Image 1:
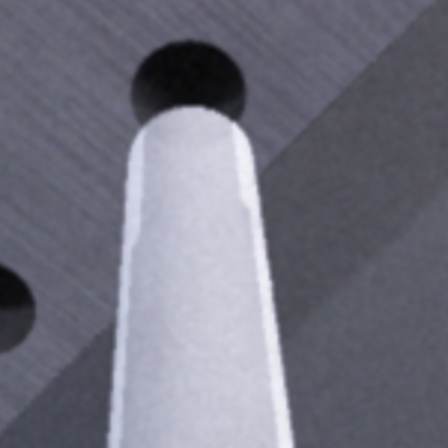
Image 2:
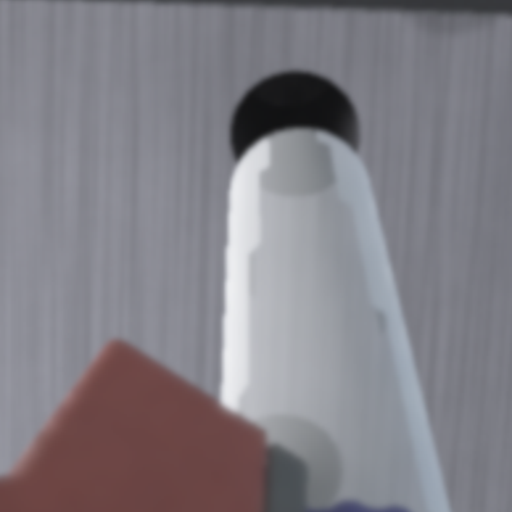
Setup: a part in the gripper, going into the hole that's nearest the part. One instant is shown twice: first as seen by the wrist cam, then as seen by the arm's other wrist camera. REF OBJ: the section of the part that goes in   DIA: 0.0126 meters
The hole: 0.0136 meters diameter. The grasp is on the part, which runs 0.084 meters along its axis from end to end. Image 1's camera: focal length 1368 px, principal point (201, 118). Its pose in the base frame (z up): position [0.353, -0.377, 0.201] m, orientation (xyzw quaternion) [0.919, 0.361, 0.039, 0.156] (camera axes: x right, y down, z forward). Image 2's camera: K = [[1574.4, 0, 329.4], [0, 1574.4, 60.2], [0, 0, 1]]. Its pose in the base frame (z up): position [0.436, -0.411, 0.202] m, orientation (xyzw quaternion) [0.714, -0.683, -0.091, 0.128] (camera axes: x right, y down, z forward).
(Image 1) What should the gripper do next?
It's lined up and straight, so push it straight in.
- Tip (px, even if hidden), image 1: (190, 161)
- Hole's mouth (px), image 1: (188, 94)
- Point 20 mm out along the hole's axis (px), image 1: (190, 163)
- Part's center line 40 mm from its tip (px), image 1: (197, 371)
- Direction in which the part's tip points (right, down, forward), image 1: [-0.02, -0.37, 0.93]
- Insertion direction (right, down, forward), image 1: [-0.02, -0.37, 0.93]
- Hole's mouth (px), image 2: (295, 134)
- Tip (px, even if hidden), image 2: (300, 193)
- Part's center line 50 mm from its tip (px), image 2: (326, 450)
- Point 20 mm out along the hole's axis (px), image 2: (301, 194)
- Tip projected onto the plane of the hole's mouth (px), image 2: (294, 134)
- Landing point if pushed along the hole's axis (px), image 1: (188, 94)
